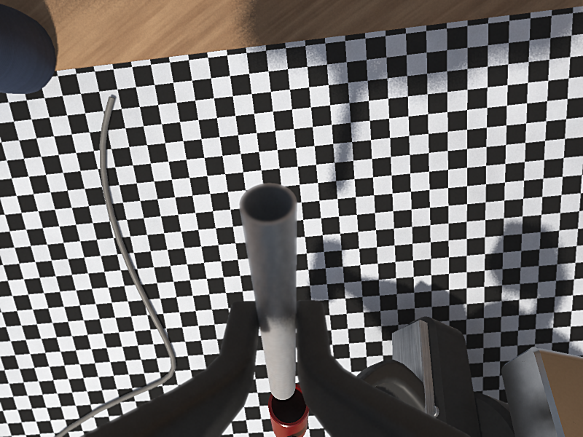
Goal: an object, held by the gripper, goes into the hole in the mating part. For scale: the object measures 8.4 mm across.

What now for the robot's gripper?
It's lined up and straight, so push it straight in.
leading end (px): [282, 385]
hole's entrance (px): [288, 403]
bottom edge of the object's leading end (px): [282, 399]
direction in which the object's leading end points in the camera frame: [0.01, 0.67, 0.75]

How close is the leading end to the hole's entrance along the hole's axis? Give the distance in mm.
Unclear when looking along the axis: roughly 17 to 34 mm. A look from the side would settle it.
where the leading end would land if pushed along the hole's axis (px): [284, 408]
